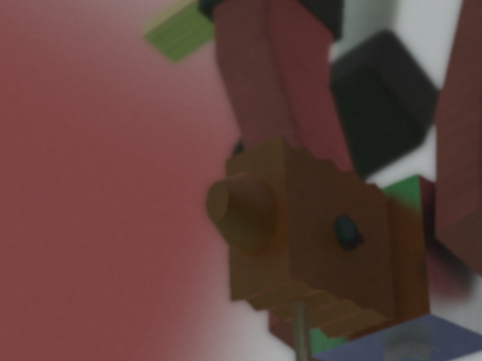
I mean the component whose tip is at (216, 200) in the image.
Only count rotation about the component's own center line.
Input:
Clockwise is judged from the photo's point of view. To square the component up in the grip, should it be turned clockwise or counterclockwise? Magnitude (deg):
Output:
8.9 deg counterclockwise
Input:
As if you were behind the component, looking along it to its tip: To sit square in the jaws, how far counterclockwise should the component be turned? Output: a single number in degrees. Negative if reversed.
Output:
-8.9
